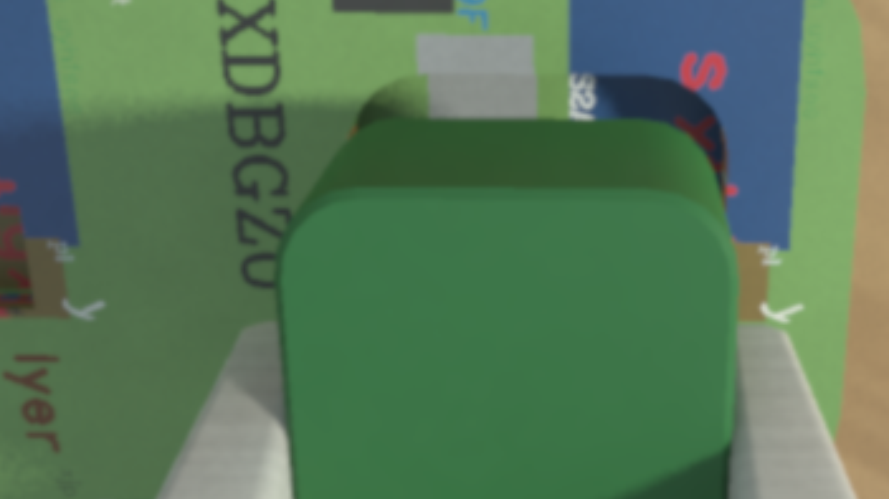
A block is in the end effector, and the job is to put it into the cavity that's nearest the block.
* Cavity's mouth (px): (538, 261)
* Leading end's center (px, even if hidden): (523, 303)
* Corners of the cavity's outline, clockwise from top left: (341, 72), (732, 75), (716, 431), (363, 429)
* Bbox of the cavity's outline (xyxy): [341, 72, 732, 431]
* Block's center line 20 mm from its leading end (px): (511, 392)
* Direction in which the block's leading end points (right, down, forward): [0.00, -0.40, 0.92]

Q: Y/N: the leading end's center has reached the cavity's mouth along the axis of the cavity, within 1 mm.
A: No
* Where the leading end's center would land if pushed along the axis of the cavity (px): (528, 263)

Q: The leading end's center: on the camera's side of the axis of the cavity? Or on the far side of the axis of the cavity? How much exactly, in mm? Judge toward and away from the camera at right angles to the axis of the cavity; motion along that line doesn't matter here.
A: 0 mm

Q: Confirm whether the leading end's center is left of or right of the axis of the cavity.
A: Left

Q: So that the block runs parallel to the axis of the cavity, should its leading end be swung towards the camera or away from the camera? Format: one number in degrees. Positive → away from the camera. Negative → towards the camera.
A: +0.1
